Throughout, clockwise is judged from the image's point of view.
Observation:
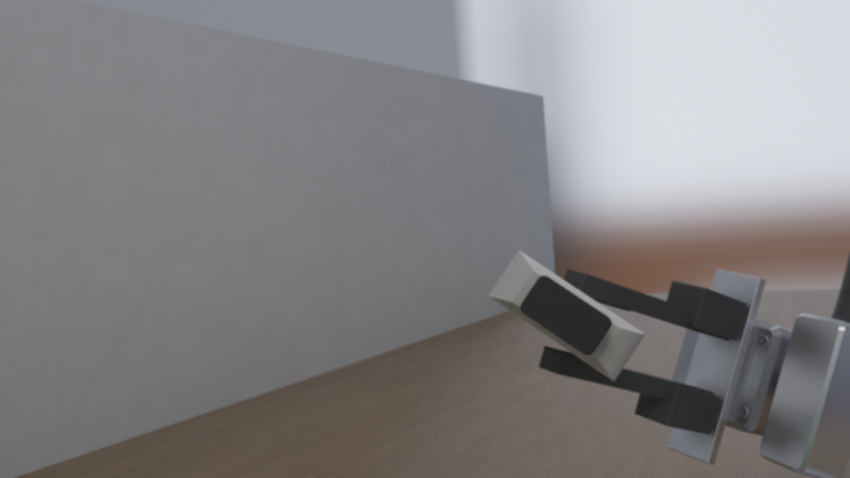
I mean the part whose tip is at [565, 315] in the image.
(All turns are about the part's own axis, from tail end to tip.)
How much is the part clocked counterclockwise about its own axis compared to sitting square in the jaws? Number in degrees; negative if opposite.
-18

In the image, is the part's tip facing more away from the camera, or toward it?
toward
